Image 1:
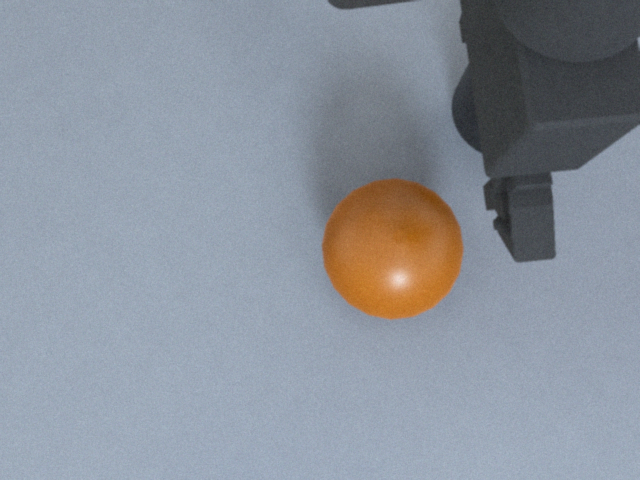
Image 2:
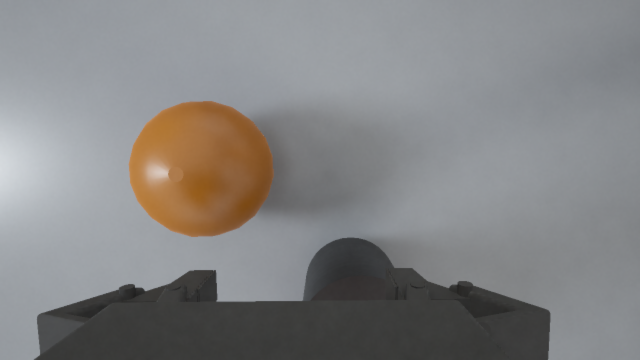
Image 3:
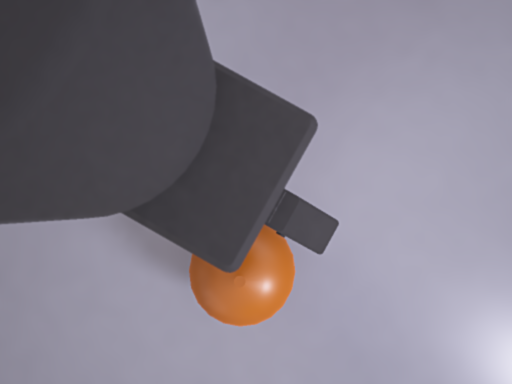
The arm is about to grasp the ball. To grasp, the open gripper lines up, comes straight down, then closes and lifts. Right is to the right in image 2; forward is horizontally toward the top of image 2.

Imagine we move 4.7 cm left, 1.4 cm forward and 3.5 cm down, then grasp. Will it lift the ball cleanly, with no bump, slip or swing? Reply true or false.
false

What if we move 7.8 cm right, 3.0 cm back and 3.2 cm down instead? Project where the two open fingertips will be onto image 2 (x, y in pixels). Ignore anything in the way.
[396, 317] and [531, 316]

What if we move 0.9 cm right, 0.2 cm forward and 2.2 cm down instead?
[252, 261] and [396, 260]
